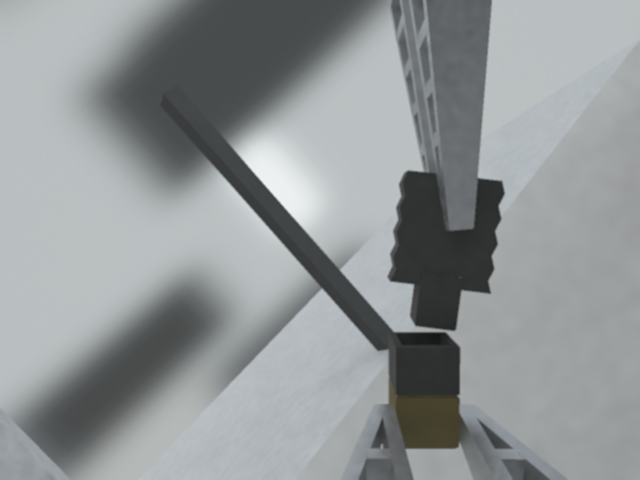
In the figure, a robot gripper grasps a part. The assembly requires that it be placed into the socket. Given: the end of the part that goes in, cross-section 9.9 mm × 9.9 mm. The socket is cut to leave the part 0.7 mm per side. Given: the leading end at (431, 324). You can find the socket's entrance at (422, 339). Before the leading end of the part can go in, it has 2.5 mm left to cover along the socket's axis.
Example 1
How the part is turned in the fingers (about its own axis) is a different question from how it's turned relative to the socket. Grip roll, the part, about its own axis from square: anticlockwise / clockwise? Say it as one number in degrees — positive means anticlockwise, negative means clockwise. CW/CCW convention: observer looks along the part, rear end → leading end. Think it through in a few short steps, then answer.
Across its leading end, its midline runs from (412, 322) to (450, 326)
Square in the fingers, that would run from (412, 322) to (450, 326)
So it's rolled about 0°
So: 0
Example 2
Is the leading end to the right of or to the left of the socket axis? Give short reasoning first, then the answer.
Leading end at (431, 324), socket at (422, 339)
Gap along the axis ≈ 2.5 mm
Pushed straight in, it lands at (431, 334)
Its miss has a component of 9.3 px to the right
Scale that way ≈ 4.16 px/mm
Offset = 9.3 / 4.16 = 2.2 mm
So: Right
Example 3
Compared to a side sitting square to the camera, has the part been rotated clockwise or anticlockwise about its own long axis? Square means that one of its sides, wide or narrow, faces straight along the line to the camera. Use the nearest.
Anticlockwise
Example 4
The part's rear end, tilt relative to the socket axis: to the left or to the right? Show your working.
Leading end at (431, 324)
20 mm back along its center line: (442, 245)
If it were straight, that would be at (432, 244)
The difference has a component of 9.7 px to the right
At about 4.13 px/mm, that's 9.7 / 4.13 = 2.3 mm
Its rear end leans asin(2.3 / 20) = 7° that way, so its leading end points to the left
So: Right
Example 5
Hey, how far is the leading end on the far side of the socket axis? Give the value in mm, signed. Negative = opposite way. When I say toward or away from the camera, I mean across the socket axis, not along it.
5.7
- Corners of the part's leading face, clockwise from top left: (410, 318), (447, 322), (454, 331), (415, 326)
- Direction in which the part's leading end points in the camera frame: [-0.12, 0.99, 0.06]
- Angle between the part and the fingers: 12°
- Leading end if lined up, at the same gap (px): (422, 329)
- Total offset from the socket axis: 6.1 mm
